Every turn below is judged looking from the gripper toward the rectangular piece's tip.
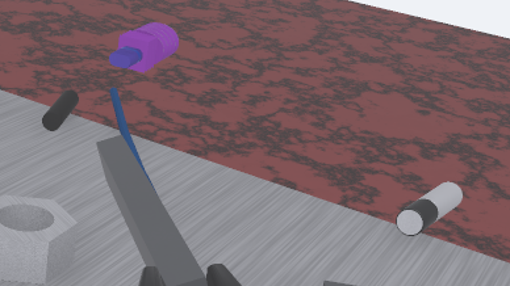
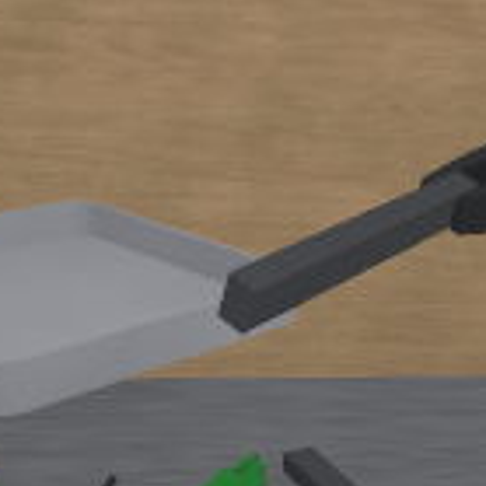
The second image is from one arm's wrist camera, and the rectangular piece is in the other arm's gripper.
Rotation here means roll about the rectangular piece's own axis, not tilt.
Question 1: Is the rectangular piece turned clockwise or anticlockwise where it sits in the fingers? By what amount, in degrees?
Anticlockwise, 13°
